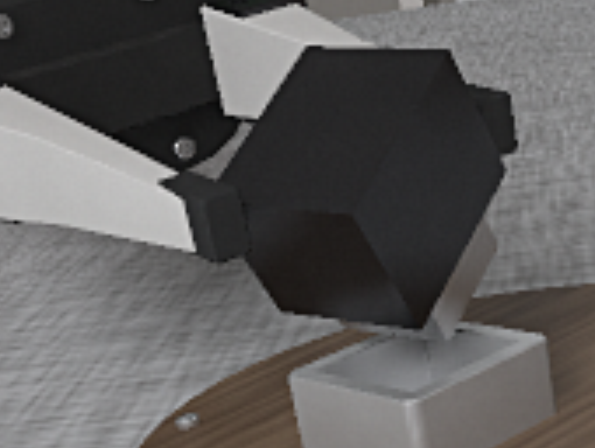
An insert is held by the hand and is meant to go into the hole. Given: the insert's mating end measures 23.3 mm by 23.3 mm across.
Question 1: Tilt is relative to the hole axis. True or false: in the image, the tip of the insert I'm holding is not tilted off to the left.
True
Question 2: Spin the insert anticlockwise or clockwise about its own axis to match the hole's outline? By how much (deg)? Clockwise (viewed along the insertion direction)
12° clockwise
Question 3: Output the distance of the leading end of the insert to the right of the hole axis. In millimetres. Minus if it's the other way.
+3.2
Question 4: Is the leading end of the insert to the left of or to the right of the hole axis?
right
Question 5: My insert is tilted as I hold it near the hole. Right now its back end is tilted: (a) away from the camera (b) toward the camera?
b
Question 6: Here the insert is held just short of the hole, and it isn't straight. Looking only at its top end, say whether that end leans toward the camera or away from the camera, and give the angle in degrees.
Toward the camera, 28°
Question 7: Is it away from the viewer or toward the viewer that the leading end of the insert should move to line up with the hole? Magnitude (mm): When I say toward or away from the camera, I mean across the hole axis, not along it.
13.6 mm toward
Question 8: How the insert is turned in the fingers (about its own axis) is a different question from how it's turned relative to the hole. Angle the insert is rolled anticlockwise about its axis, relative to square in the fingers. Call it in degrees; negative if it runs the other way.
+24
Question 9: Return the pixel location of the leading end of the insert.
[422, 289]
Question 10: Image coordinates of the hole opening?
[416, 355]
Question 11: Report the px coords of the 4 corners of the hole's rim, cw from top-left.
[314, 370], [421, 323], [519, 340], [412, 391]
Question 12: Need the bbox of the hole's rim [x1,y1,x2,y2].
[314, 323, 519, 391]
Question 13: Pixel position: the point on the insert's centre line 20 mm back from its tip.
[380, 217]
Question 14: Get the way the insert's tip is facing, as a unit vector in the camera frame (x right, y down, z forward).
[0.32, 0.60, 0.73]
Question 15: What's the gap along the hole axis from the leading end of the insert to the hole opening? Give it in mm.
8.1 mm
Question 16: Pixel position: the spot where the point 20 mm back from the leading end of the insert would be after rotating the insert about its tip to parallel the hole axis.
[404, 185]
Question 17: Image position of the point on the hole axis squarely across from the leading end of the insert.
[409, 312]
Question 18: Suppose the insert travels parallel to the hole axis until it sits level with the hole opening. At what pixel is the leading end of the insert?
[430, 330]
